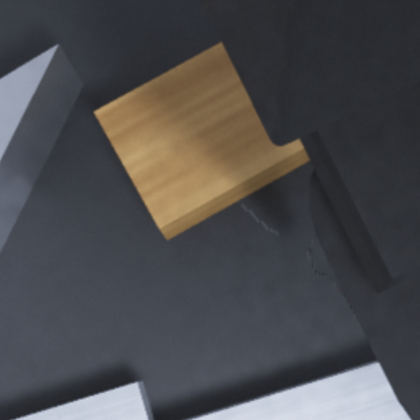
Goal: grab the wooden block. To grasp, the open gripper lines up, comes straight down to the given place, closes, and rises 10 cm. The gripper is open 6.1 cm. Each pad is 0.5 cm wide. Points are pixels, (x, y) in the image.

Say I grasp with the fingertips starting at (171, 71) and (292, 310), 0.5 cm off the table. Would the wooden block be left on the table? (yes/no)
no
